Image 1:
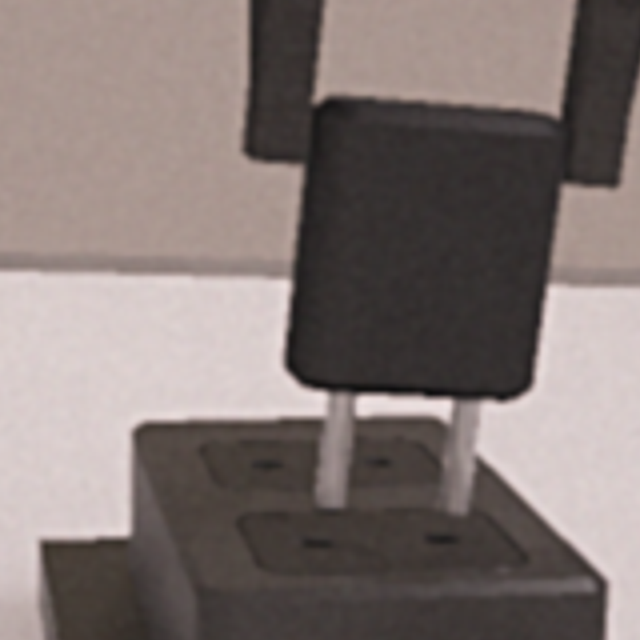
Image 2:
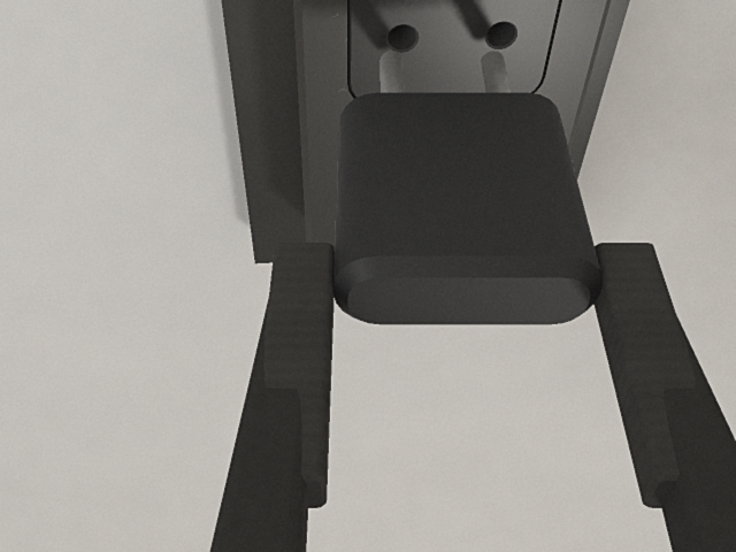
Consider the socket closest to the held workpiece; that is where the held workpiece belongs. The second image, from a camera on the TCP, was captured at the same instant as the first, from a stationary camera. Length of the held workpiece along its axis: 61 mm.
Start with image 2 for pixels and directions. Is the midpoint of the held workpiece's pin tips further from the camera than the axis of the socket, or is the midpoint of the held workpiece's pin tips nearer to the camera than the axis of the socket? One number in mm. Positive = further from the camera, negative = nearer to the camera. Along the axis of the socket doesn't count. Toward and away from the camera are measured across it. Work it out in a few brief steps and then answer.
Image 2: leading end at [441, 59], socket at [452, 37]
Image 1: leading end at [391, 510], socket at [378, 540]
Let g be the gap along the axis, d the offset away from image 2's camera, and s the offset to the right in image 2
s ≈ -2.8 mm
In image 2 it looks 3.4 mm out along the axis: 0.58 g + 0.81 d + 0.01 s = 3.4
In image 1 it looks 4.5 mm out along the axis: 0.96 g + 0.25 d - 0.14 s = 4.5
Solving: g = 3.9 mm, d = 1.4 mm
=> +1.4

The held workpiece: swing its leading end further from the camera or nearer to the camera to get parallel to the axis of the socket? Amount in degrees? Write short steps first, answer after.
If it were straight, the held workpiece would be seen about 37° from end-on
It's seen about 33° from end-on
Its tail end leans 37 - 33 = 4° nearer to the camera, so its leading end points further from the camera
=> Nearer, 4°

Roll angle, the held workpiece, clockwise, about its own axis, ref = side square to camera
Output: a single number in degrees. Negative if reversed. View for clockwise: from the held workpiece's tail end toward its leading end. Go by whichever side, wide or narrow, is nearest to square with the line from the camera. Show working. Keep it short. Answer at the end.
Across its leading end, its midline runs from [380, 59] to [503, 59]
Square to the camera, that would run from [381, 67] to [503, 51]
So it's rolled about 9° clockwise
=> +9

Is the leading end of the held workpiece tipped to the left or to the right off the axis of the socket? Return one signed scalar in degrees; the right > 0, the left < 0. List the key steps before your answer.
Leading end at [441, 59]
50 mm back along its center line: [462, 247]
If it were straight, that would be at [487, 258]
The difference has a component of 21.8 px to the left
At about 6.76 px/mm, that's 21.8 / 6.76 = 3.2 mm
Its tail end leans asin(3.2 / 50) = 4° that way, so its leading end points to the right
=> +4
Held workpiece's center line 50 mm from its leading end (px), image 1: [432, 180]
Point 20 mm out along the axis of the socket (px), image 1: [382, 408]
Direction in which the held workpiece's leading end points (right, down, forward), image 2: [0.00, -0.73, 0.68]
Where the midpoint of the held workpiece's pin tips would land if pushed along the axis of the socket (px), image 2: [439, 47]
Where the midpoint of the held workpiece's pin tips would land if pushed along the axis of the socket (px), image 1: [390, 535]
